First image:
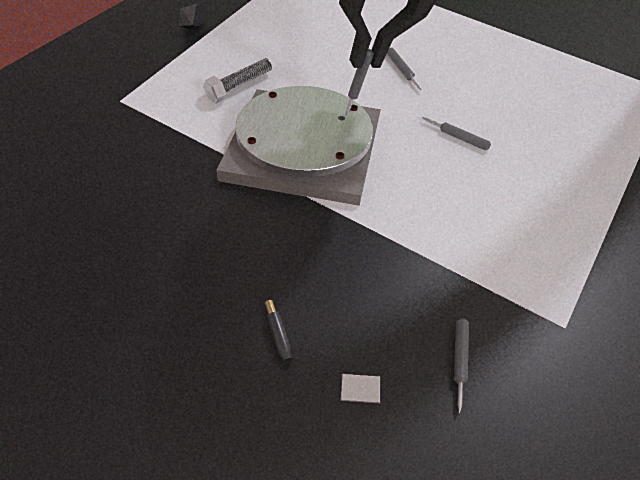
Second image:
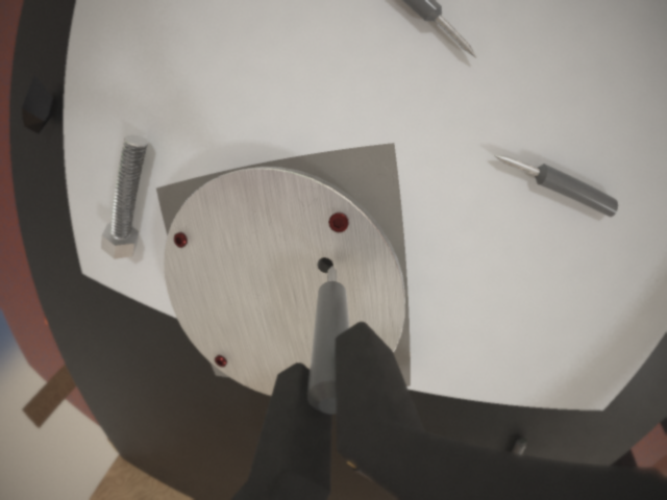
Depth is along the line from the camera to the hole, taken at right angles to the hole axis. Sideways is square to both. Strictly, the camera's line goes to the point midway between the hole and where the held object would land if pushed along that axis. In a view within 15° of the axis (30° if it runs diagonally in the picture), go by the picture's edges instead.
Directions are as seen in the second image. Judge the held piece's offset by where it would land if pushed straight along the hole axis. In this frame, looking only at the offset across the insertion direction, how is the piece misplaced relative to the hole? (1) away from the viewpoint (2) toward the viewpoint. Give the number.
2
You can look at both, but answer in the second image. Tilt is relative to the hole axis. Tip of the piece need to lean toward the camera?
Yes
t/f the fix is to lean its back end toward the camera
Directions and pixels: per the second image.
false
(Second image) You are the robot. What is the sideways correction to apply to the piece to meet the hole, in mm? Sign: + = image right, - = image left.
-2 mm
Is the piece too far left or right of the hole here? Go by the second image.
right
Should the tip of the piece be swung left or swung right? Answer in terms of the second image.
It should be swung right.
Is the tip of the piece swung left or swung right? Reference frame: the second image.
It's swung left.
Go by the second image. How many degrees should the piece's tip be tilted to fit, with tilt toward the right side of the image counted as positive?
10°
